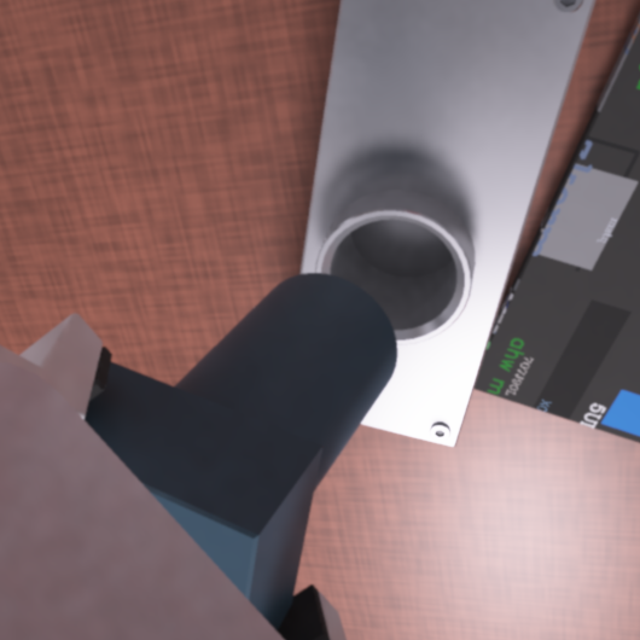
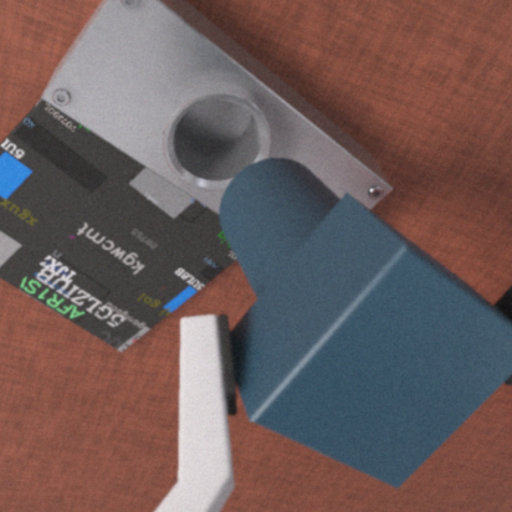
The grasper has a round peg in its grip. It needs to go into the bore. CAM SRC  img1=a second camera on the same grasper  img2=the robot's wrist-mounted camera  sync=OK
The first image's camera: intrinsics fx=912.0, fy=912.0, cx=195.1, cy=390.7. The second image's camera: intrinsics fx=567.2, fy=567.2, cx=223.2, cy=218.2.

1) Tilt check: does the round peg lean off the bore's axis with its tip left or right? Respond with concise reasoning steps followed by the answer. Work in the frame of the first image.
Tip at (325, 341)
50 mm back along its center line: (212, 477)
If it were straight, that would be at (267, 500)
The difference has a component of 60.3 px left
At about 5.9 px/mm, that's 60.3 / 5.9 = 10.2 mm
Its rear end leans asin(10.2 / 50) = 12° that way, so its tip points right
So: Right
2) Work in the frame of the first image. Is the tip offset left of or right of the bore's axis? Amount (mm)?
Left, 9.8 mm
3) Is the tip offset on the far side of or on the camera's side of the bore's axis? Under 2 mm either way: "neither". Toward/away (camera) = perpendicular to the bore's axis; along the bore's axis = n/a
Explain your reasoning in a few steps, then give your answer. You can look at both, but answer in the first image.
The first image: tip at (325, 341), bore at (391, 280)
The second image: tip at (271, 208), bore at (217, 144)
Let g be the gap along the axis, d the offset away from the first image's camera, and s the offset to the right in the first image
s ≈ -9.8 mm
In the first image it looks 15.5 mm out along the axis: 0.5 g + 0.86 d + 0.04 s = 15.5
In the second image it looks 20.6 mm out along the axis: 0.44 g - 0.72 d + 0.54 s = 20.6
Solving: g = 45.7 mm, d = -8.1 mm
So: Camera's side
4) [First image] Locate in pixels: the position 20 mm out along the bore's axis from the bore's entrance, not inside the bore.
(379, 322)
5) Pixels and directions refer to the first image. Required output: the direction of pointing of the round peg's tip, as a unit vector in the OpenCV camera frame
[0.49, -0.50, 0.71]
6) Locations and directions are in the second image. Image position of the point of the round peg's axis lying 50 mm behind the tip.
(341, 301)
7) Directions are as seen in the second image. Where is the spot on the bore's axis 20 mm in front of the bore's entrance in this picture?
(221, 171)
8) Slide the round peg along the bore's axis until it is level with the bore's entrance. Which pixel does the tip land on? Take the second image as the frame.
(253, 140)
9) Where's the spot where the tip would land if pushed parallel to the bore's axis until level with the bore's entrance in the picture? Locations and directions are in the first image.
(362, 242)
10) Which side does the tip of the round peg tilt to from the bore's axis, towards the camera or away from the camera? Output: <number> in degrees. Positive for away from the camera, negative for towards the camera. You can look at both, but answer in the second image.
6
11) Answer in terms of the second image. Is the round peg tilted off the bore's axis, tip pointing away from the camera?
Yes
